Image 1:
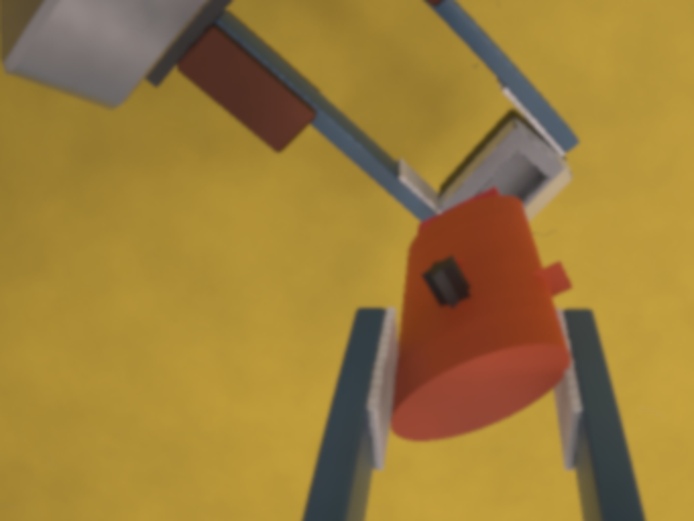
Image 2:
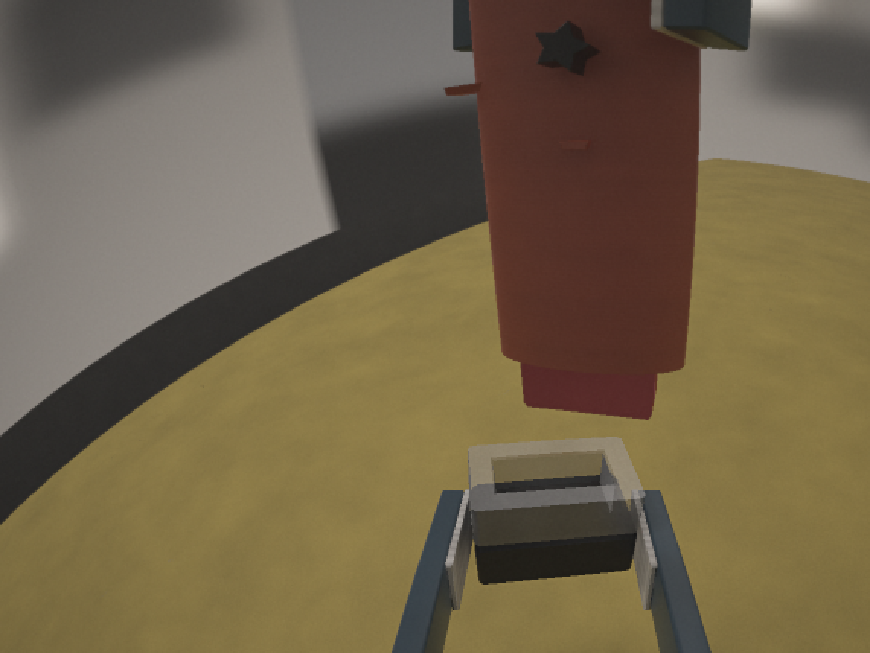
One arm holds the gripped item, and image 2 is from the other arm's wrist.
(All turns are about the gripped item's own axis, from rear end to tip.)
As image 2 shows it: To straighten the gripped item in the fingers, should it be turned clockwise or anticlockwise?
Clockwise
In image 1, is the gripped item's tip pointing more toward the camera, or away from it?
Away
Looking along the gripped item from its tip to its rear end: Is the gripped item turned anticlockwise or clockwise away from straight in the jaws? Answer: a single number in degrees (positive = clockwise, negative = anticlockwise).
27.0
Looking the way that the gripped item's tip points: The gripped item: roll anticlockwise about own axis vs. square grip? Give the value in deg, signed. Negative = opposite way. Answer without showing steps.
27.0
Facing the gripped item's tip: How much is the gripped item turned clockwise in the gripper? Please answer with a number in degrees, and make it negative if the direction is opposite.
27.0
